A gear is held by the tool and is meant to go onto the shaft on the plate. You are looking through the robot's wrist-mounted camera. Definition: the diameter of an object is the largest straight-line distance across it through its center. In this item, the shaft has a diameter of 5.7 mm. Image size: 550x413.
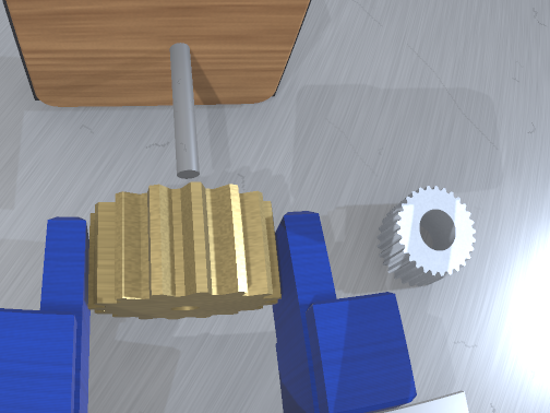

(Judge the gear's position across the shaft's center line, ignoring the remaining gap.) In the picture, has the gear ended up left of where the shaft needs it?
Yes
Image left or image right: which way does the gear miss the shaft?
Image left
